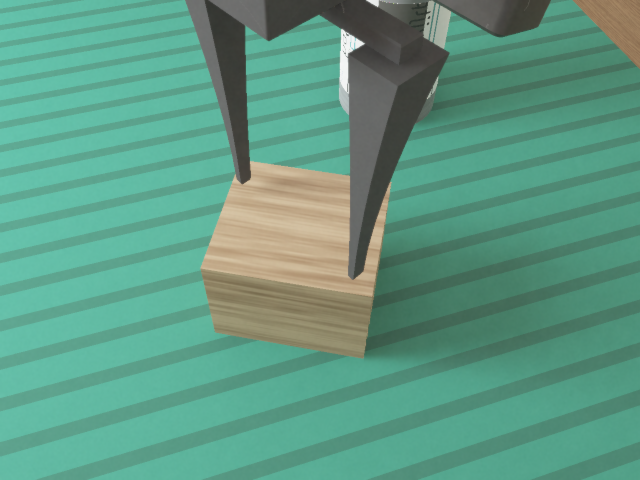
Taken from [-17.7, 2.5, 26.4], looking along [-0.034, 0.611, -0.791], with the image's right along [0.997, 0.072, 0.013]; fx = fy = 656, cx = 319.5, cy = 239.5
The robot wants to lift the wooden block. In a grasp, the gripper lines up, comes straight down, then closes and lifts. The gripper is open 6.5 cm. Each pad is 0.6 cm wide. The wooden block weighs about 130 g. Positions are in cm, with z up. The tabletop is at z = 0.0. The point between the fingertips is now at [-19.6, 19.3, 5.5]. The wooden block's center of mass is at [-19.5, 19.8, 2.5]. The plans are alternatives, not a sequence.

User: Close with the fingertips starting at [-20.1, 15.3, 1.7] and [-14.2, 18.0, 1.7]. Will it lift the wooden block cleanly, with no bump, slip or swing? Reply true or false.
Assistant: false

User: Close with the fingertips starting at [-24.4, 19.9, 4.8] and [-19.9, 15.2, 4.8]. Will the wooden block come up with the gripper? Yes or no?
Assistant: No

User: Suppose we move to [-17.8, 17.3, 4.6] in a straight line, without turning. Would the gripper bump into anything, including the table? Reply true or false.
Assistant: true
